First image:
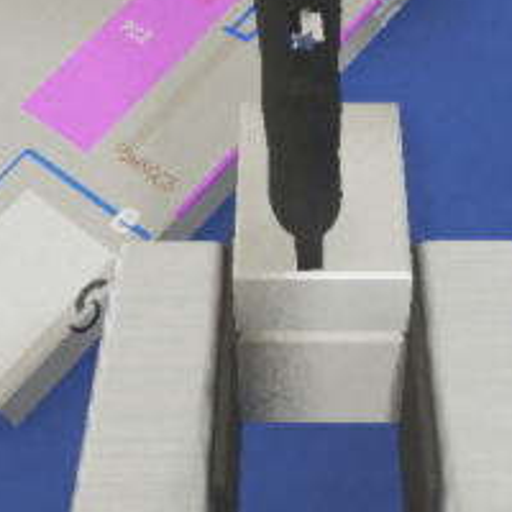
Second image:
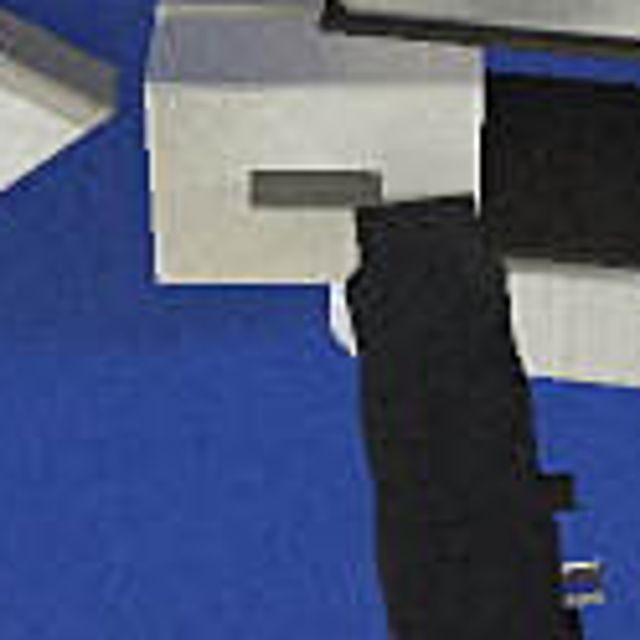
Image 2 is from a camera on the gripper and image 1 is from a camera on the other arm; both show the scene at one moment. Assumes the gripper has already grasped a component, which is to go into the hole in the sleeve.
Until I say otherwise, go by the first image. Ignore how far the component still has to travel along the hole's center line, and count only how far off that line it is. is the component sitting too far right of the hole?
no

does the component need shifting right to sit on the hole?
yes

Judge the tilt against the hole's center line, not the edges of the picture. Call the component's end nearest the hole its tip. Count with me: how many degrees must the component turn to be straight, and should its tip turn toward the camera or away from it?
6 degrees, toward the camera.

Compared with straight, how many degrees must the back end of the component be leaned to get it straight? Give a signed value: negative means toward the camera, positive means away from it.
+6°

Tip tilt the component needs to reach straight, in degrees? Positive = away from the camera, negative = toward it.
-6°

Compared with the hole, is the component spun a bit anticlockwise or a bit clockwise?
anticlockwise

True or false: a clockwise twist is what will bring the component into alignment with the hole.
True

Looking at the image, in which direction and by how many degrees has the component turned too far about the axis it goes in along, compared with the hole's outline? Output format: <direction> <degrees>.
counterclockwise 5

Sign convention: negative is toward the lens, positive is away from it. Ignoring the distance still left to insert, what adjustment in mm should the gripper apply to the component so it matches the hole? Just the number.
6

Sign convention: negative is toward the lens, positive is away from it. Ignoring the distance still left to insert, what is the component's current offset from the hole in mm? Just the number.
-6

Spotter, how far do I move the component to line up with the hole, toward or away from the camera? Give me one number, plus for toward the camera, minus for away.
-6 mm
